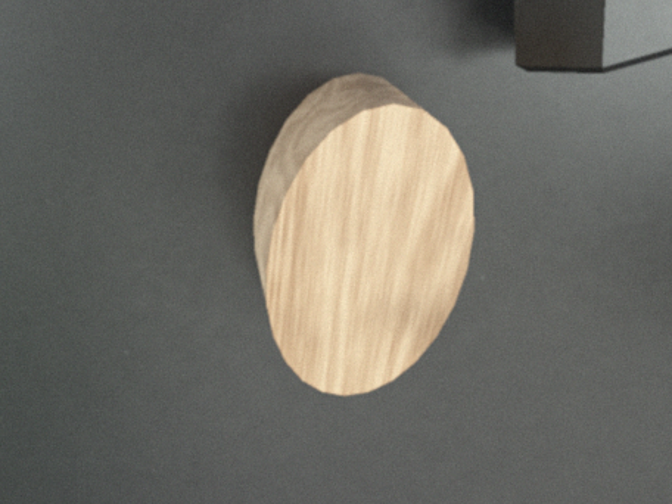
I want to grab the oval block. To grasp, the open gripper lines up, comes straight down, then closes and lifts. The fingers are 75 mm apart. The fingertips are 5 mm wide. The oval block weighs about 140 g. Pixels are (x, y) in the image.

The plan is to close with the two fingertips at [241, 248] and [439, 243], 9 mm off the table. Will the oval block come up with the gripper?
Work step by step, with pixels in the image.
Way in: clear.
The fingers overlap it by 35 mm from their tips.
Width at the pads: 65 mm
Once gripped, the pads press on it head-on.
Weight: about 140 g
Center of mass: [351, 241], 8 mm horizontally from the middle of where it's gripped
The pads can hold that.
Answer: Yes.
